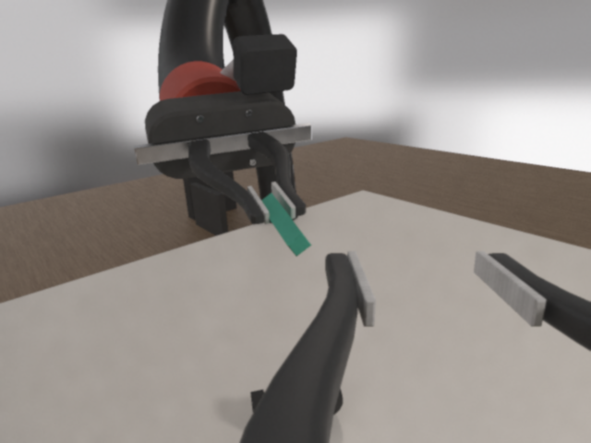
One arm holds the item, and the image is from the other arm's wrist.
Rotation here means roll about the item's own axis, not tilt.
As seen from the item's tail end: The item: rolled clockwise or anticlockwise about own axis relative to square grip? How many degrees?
Clockwise, 31°
